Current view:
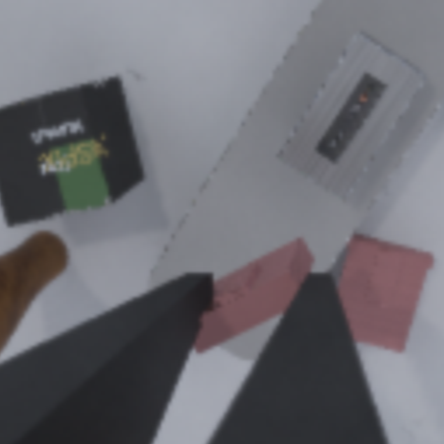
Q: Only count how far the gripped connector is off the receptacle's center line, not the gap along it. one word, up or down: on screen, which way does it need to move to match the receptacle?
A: up
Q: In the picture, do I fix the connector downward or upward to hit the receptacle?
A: Fix it upward in the picture.
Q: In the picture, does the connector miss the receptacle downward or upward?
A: It misses downward in the picture.
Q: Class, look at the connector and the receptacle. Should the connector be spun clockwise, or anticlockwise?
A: anticlockwise
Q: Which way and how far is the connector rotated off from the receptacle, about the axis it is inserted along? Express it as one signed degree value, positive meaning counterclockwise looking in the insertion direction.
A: -29°
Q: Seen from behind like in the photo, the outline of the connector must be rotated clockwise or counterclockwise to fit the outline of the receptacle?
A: counterclockwise
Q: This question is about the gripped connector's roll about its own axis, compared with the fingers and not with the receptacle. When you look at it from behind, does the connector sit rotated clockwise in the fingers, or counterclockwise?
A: counterclockwise
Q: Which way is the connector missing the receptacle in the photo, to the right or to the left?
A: It's missing it to the left.
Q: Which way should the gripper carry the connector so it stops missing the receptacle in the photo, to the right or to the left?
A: It should carry it to the right.
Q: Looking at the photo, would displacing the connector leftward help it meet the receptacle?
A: No
